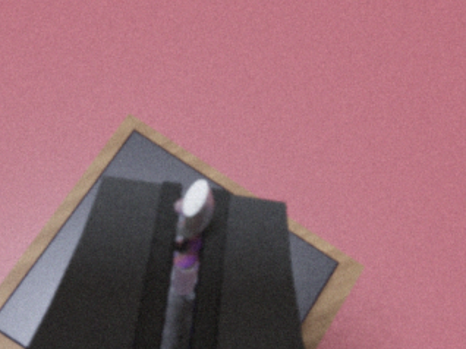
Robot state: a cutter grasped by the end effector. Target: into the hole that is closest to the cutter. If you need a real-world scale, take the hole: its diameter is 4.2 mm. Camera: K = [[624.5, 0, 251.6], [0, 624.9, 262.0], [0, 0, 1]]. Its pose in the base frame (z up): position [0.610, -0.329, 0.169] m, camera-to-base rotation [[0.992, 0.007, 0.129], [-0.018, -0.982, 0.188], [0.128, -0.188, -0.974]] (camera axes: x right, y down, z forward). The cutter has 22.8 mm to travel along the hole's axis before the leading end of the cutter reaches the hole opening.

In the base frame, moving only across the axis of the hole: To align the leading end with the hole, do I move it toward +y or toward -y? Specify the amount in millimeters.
2.6 mm +y

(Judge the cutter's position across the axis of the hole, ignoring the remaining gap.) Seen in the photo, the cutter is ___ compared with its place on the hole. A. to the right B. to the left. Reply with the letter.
B

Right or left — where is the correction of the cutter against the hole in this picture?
Right

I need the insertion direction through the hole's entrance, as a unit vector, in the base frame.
[0.00, 0.00, -1.00]

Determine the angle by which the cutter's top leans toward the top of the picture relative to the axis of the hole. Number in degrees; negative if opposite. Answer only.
0

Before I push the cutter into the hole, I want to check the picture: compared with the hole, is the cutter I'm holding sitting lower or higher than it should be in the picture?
lower

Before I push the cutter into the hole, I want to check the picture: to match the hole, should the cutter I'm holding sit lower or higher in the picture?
higher

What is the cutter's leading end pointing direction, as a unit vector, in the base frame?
[0.00, 0.01, -1.00]

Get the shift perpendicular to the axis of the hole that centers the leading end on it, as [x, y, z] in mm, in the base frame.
[1.5, 2.6, 0.0]

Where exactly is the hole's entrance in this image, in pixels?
(188, 289)

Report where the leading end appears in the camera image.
(183, 285)

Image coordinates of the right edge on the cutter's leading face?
(193, 285)

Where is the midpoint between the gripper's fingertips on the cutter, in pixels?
(191, 223)

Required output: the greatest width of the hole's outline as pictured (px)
20

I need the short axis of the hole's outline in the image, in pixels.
20

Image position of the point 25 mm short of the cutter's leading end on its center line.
(187, 259)

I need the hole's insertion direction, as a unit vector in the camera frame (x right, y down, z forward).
[-0.13, 0.19, 0.97]

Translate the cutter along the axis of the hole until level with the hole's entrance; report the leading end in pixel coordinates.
(181, 302)

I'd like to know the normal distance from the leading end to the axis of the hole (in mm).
3.0
